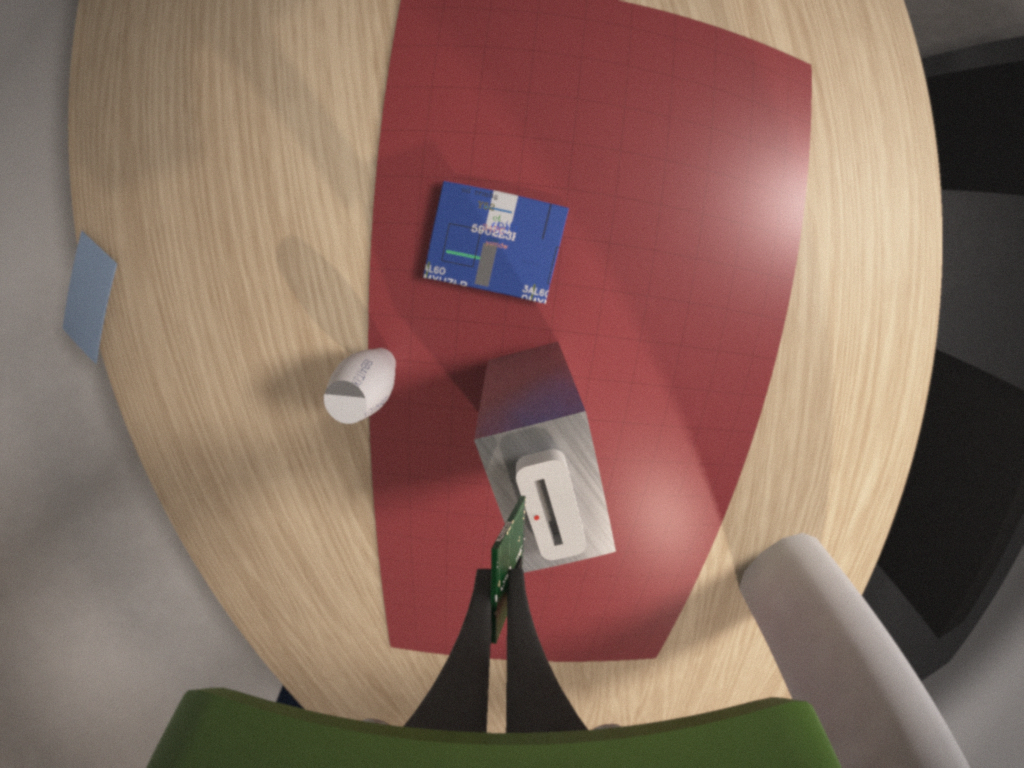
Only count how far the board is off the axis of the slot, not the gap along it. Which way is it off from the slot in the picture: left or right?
Left

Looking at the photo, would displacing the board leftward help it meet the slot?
No

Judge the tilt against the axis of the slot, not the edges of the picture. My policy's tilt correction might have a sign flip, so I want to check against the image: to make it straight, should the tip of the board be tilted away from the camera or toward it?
The tip should be tilted toward the camera.

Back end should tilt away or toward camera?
away

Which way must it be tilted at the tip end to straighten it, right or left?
left

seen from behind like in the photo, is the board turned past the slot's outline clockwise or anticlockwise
clockwise

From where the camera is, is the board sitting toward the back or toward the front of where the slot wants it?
back
